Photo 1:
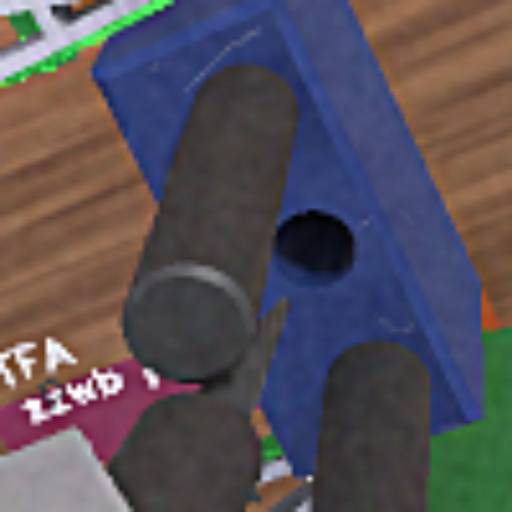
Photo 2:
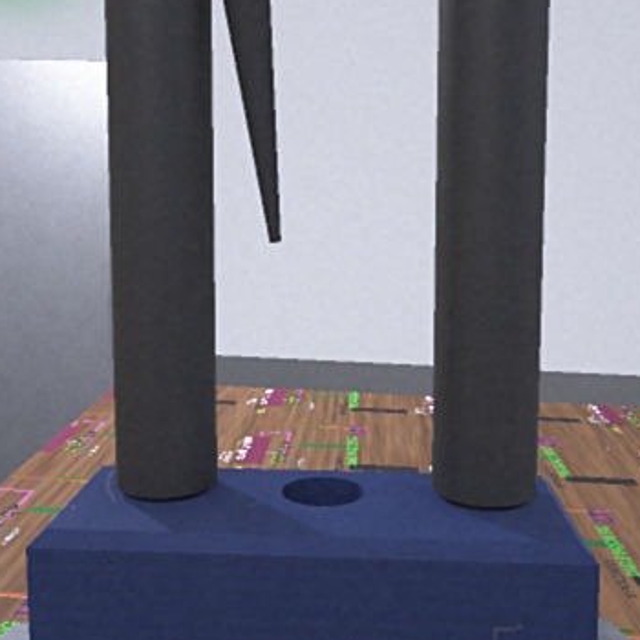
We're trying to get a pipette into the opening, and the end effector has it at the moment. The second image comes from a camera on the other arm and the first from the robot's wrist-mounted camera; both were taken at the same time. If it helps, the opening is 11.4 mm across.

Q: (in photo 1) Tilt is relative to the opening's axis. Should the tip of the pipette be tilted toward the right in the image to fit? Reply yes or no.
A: no
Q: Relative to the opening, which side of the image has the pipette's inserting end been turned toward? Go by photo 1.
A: Right
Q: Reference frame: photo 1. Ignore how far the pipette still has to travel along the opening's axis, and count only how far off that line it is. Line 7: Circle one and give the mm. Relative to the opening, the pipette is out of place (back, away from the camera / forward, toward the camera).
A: Forward, toward the camera, 6 mm
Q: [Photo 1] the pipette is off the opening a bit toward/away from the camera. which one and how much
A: toward, 6 mm
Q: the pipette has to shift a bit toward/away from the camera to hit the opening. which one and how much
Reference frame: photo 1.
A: away, 6 mm
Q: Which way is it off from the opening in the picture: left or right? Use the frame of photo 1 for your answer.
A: Left
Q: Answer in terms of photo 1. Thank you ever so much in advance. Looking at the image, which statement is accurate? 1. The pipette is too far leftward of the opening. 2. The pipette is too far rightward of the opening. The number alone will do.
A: 1
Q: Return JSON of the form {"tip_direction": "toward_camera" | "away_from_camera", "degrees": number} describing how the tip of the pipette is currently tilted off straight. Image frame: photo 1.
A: {"tip_direction": "away_from_camera", "degrees": 2.4}
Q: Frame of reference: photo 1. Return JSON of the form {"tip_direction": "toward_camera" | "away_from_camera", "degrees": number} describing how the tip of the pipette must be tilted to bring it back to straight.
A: {"tip_direction": "toward_camera", "degrees": 2.4}
